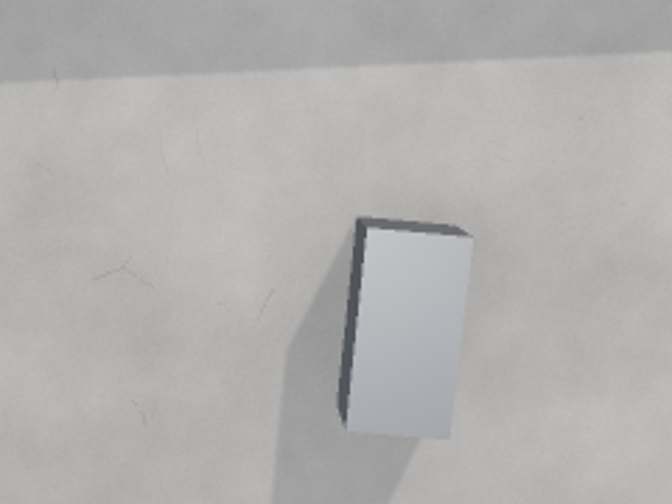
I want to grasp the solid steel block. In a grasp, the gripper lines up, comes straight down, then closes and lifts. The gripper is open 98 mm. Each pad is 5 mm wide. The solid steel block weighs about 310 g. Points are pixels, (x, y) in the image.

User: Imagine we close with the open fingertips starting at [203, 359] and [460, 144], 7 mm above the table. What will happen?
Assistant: It slips out as the fingers close.
